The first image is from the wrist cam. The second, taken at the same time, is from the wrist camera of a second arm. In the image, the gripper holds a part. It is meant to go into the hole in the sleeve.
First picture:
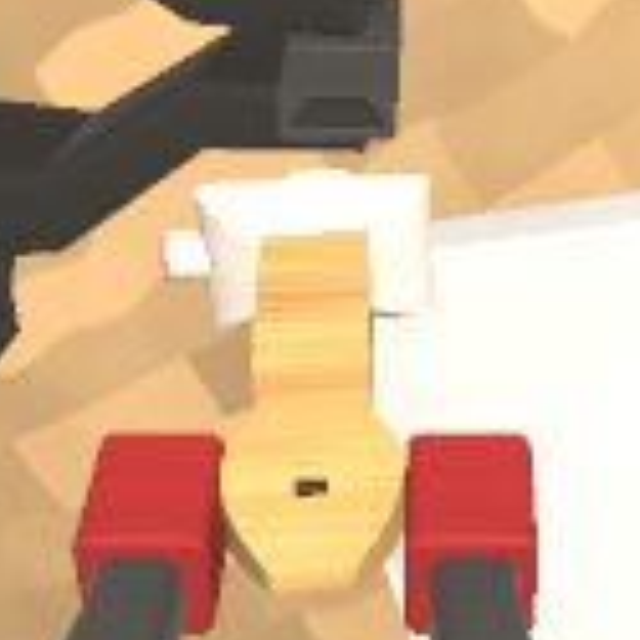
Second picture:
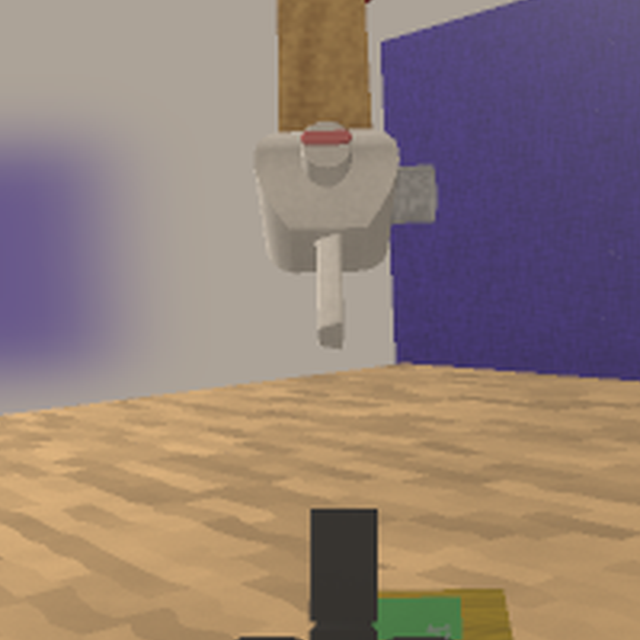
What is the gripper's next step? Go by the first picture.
Swing the part's tail end 3° to the left and 2° further from the camera, pivoting on its tip. Move the part 1 mm to the right and 1 mm further from the camera. Then slide it straight in.
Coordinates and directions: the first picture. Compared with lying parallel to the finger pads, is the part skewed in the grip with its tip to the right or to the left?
left
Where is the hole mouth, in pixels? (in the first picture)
(337, 114)
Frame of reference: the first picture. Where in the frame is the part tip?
(318, 180)
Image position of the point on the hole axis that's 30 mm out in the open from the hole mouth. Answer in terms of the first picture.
(322, 238)
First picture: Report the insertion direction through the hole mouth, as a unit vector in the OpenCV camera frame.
[0.00, -0.61, 0.79]
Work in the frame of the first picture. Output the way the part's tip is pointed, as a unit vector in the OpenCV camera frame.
[-0.06, -0.58, 0.81]
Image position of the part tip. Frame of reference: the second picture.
(331, 337)
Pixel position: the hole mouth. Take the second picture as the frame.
(344, 515)
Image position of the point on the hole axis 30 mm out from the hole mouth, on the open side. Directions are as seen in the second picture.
(344, 252)
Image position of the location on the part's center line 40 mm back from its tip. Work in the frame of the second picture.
(321, 24)
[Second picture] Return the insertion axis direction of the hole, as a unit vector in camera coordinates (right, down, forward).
[0.00, 0.97, -0.24]
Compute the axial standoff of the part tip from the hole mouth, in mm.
20 mm
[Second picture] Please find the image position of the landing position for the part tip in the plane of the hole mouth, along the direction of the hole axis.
(330, 514)
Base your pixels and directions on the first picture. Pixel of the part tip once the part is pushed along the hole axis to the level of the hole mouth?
(328, 103)
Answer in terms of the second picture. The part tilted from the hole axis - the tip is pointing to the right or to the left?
right
